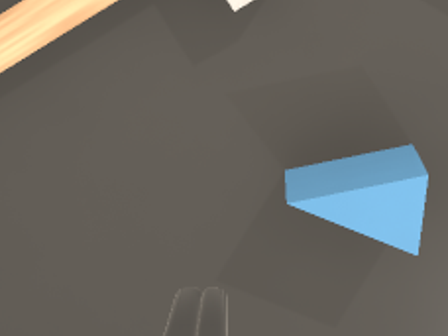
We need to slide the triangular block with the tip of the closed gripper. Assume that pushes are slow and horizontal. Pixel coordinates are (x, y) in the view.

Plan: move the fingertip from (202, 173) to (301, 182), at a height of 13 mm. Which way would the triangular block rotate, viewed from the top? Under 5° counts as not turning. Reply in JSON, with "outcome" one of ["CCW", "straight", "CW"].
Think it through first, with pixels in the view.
In the view, it goes mostly right.
The center of mass is at (371, 193). Projected to the push's height, it's at (370, 189).
The push's line passes through the center of mass.
Pushing right, through the center of mass, slides it with almost no turn.
Answer: {"outcome": "straight"}
